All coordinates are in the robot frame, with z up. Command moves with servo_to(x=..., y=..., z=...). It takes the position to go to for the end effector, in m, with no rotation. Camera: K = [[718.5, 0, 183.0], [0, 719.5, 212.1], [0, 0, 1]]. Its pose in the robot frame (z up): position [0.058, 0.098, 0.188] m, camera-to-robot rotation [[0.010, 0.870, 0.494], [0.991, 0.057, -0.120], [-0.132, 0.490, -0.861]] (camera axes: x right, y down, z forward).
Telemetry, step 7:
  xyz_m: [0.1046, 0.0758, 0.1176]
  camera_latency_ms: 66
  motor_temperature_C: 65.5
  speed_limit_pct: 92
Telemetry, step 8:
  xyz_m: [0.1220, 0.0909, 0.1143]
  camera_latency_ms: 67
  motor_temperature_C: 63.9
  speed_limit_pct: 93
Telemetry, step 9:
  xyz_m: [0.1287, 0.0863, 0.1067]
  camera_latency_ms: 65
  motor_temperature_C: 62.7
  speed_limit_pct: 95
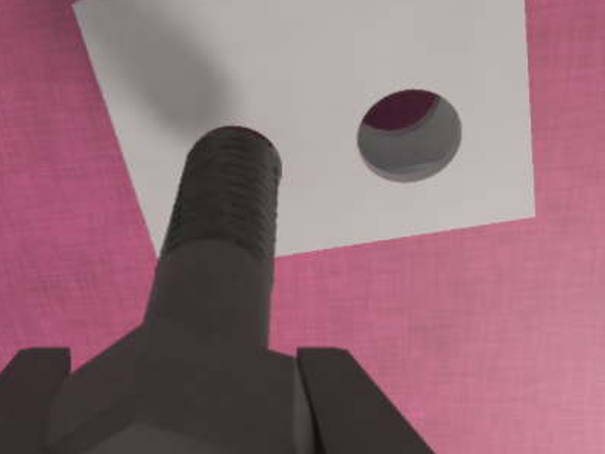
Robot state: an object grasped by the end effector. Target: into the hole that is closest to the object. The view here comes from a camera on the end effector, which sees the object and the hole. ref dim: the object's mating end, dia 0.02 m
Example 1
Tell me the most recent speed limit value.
95%
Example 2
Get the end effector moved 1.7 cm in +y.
servo_to(x=0.1287, y=0.1033, z=0.1067)
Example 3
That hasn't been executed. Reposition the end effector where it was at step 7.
servo_to(x=0.1046, y=0.0758, z=0.1176)
